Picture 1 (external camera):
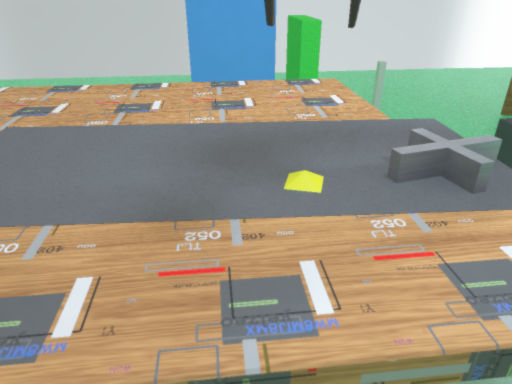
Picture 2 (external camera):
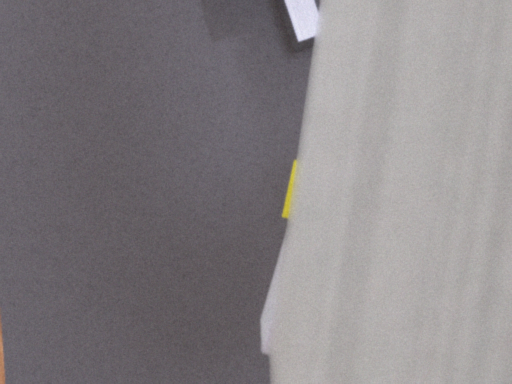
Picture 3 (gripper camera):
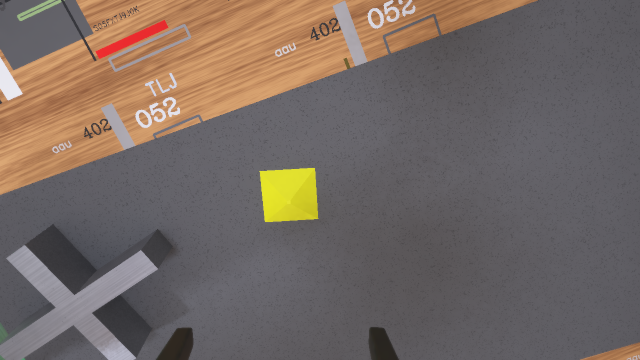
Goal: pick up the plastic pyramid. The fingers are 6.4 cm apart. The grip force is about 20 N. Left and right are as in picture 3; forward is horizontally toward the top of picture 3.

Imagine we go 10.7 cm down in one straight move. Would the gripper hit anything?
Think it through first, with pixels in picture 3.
Path of the gripper's tip: (281, 336) to (292, 221)
Height above the table: 14.8 cm to 4.1 cm
Nothing is in the way.
Answer: No
